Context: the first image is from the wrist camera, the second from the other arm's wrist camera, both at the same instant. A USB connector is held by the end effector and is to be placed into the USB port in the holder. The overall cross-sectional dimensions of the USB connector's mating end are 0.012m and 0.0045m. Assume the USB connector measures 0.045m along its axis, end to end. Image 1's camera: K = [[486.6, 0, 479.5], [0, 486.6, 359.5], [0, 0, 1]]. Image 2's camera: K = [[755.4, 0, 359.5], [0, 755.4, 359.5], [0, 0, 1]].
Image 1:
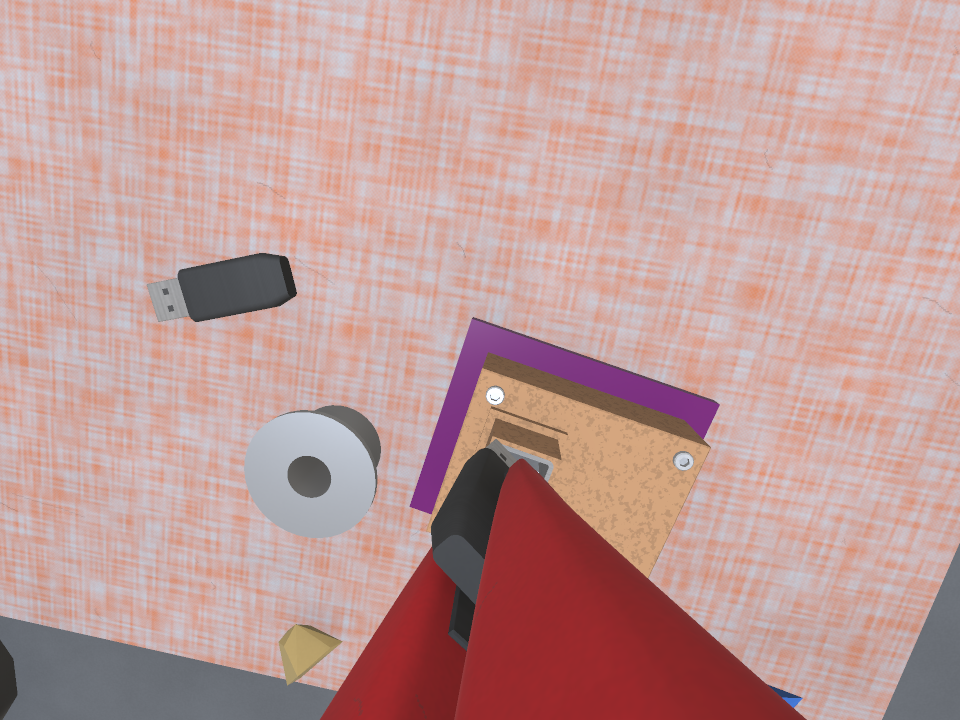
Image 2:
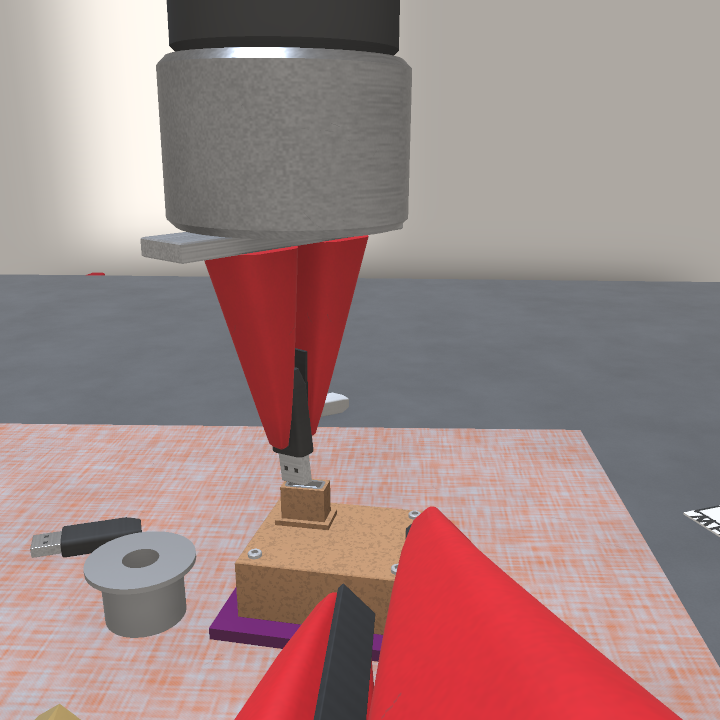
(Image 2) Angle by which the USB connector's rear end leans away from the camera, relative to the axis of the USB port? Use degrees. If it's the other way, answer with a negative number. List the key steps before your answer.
If it were straight, the USB connector would be seen about 65° from end-on
It's seen about 68° from end-on
Its rear end leans 68 - 65 = 3° further from the camera, so its tip points nearer to the camera
=> +3
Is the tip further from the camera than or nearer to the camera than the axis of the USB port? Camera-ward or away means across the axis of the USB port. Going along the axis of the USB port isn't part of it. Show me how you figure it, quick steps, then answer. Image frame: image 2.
Image 2: tip at (297, 481), USB port at (305, 483)
Image 1: tip at (507, 462), USB port at (520, 466)
Let g be the gap along the axis, d the offset away from image 2's camera, and s the offset to the right in image 2
s ≈ -3.1 mm
In image 2 it looks 1.1 mm out along the axis: 0.9 g + 0.43 d = 1.1
In image 1 it looks -0.6 mm out along the axis: 0.41 g - 0.91 d + 0.02 s = -0.6
Solving: g = 0.8 mm, d = 0.9 mm
=> Further
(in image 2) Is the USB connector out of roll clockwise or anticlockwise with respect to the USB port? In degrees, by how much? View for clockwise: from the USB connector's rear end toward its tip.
27° clockwise
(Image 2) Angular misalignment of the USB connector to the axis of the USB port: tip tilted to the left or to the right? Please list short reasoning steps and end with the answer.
Tip at (297, 481)
20 mm back along its center line: (290, 431)
If it were straight, that would be at (295, 432)
The difference has a component of 4.4 px to the left
At about 2.68 px/mm, that's 4.4 / 2.68 = 1.6 mm
Its rear end leans asin(1.6 / 20) = 5° that way, so its tip points to the right
=> Right
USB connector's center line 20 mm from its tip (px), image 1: (495, 499)
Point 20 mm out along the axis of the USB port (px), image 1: (519, 509)
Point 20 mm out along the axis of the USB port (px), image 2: (303, 434)
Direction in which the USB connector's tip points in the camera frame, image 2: [0.10, 0.97, 0.24]
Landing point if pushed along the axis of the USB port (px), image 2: (297, 482)
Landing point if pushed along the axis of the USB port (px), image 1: (507, 461)
